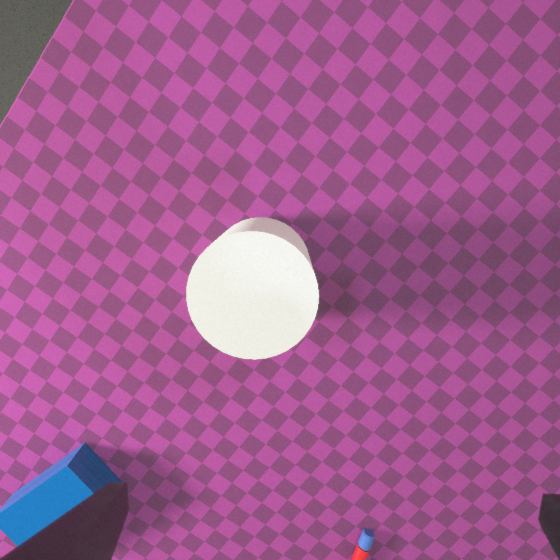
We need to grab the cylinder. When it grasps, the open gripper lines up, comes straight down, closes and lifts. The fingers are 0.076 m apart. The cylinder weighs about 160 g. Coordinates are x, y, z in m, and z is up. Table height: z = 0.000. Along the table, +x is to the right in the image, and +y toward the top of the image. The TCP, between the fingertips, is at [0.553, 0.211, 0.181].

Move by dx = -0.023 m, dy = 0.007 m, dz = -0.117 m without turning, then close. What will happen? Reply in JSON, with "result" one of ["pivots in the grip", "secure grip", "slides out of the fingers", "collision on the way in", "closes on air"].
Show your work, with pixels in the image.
Open fingertips: [169, 294] and [340, 298]
Their height above the table: 0.063 m
Way in: clear.
The fingers overlap it by 0.005 m from their tips.
Width at the pads: 0.056 m
Once gripped, the pads press on it head-on.
Weight: about 160 g
Center of mass: [257, 279], 0.001 m horizontally from the middle of where it's gripped
The pads can hold that.
Answer: {"result": "secure grip"}
